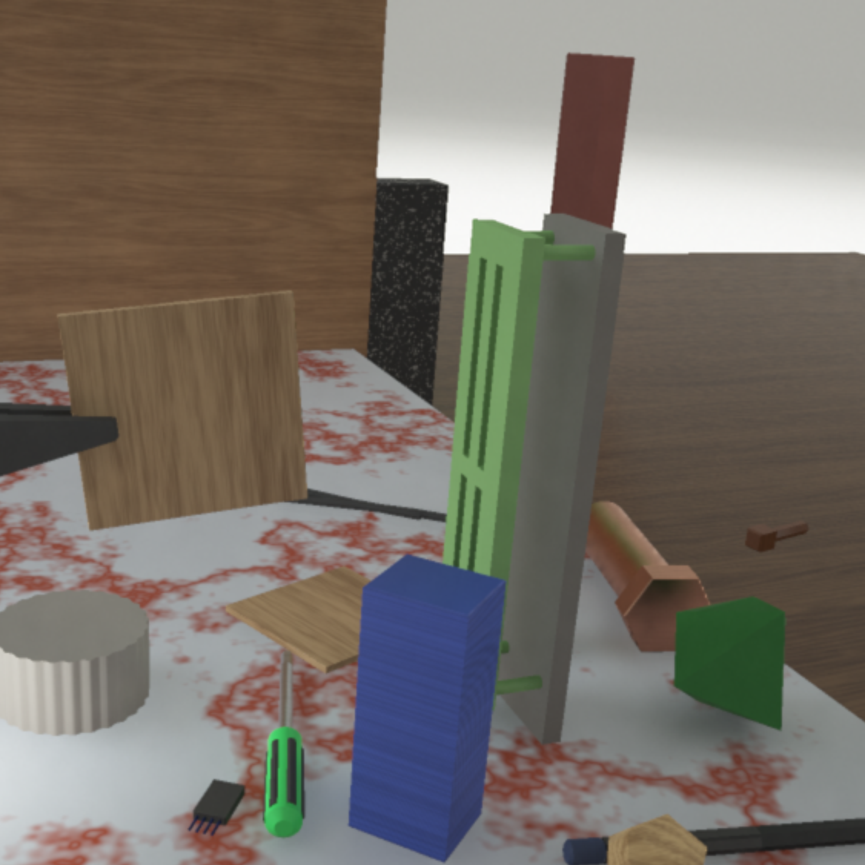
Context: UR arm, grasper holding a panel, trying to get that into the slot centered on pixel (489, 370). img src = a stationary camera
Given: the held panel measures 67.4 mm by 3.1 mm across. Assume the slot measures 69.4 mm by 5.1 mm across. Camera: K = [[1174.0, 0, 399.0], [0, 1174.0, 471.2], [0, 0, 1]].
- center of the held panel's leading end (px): x=299, y=397
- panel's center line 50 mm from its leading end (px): x=138, y=417
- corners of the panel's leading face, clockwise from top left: x=291, y=290, x=293, y=292, x=308, y=498, x=305, y=494
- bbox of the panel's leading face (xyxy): [291, 290, 308, 498]
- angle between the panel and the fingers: 0.0°
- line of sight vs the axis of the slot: 64.2°
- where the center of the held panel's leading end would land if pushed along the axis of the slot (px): x=486, y=388

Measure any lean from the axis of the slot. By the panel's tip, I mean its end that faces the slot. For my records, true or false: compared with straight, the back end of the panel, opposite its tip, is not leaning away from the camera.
False

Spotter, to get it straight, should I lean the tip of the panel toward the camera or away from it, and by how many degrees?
Away from the camera, 5.5°

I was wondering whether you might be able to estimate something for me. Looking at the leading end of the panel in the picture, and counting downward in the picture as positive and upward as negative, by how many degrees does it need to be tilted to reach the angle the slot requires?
+4.5°

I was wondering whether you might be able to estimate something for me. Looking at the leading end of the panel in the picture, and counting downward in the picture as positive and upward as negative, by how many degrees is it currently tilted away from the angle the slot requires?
-4.5°

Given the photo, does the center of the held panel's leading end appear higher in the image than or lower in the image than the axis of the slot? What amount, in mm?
lower, 6 mm

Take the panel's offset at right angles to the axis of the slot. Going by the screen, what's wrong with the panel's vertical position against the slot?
It's low
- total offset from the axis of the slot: 7 mm
